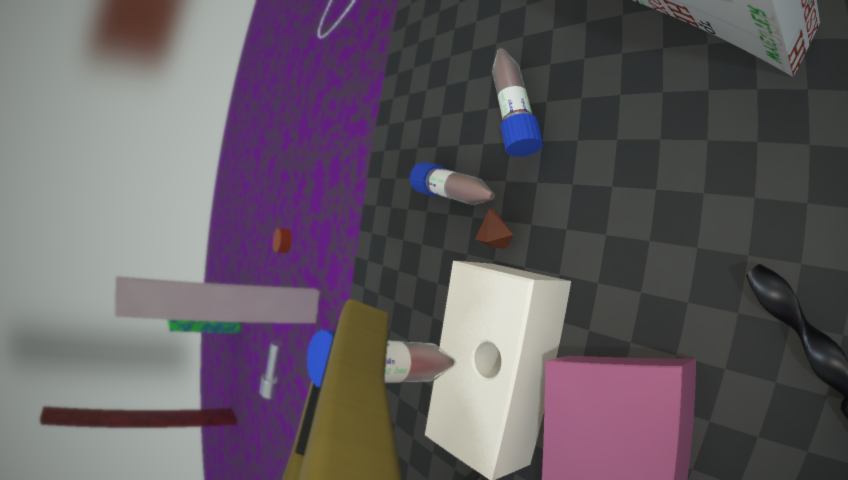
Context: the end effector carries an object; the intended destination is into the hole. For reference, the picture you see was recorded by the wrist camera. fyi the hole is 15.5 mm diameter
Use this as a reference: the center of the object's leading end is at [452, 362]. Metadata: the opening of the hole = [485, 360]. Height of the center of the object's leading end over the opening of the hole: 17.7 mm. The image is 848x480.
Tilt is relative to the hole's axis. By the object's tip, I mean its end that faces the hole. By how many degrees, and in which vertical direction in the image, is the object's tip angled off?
5° down
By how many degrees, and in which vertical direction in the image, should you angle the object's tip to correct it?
5° up
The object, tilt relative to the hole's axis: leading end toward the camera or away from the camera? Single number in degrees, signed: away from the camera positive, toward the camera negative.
+7
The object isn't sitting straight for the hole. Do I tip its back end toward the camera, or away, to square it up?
Away
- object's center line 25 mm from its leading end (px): [405, 361]
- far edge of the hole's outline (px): [472, 362]
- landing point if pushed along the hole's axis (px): [484, 358]
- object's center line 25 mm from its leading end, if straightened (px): [400, 368]
